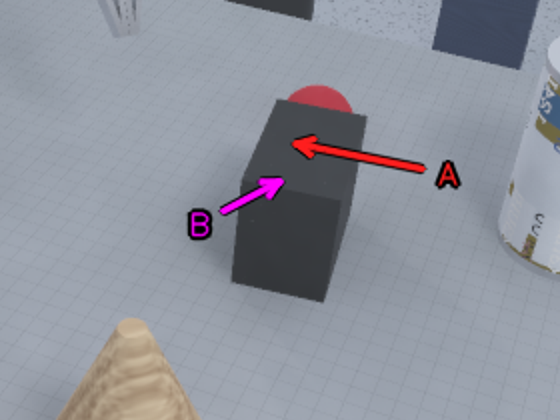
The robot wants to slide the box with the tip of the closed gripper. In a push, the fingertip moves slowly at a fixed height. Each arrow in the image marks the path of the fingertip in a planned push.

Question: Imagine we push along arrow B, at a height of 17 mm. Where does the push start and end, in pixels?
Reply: From (223, 211) to (279, 181)

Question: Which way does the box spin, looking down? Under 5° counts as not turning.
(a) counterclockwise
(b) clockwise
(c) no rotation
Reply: b
